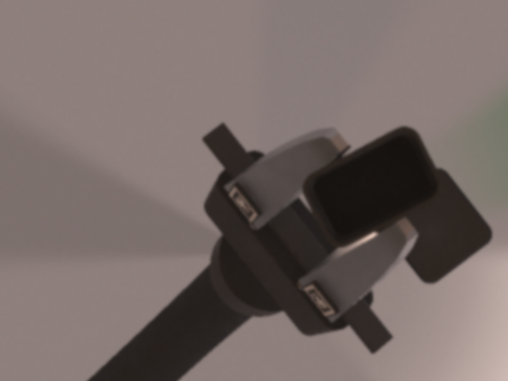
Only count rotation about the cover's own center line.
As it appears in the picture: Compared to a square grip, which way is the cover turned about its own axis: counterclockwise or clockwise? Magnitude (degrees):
clockwise, 11°

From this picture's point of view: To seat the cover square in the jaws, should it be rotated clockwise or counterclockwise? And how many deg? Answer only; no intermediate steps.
counterclockwise, 11°
